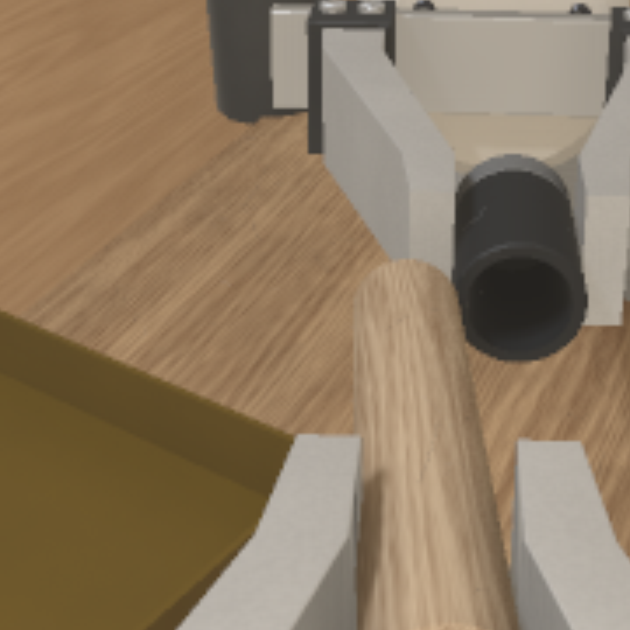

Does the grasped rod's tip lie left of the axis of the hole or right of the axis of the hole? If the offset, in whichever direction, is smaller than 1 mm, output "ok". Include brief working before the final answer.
Leading end at x=405, y=301, hole at x=519, y=305
Gap along the axis ≈ 0.7 mm
Pushed straight in, it lands at x=405, y=299
Its miss has a component of 114.5 px left
Scale that way ≈ 6.94 px/mm
Offset = 114.5 / 6.94 = 16.5 mm
Final answer: Left

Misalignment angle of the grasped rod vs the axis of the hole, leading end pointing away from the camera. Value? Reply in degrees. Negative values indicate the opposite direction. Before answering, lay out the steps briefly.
If it were straight, the grasped rod would be seen about 29° from end-on
It's seen about 26° from end-on
Its tail end leans 29 - 26 = 3° toward the camera, so its leading end points away from the camera
Final answer: 3

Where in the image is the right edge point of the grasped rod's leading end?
x=443, y=299

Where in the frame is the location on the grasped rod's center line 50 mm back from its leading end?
x=425, y=510

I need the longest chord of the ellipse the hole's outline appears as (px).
107 px

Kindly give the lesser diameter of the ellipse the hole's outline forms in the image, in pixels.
94 px

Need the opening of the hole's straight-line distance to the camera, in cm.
18.8 cm

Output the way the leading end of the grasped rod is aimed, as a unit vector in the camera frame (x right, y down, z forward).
[-0.09, -0.29, 0.95]

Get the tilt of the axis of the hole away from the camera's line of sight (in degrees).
30 deg

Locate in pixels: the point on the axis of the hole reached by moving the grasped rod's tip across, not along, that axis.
x=520, y=307

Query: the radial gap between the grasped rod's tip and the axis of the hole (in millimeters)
16.5 mm
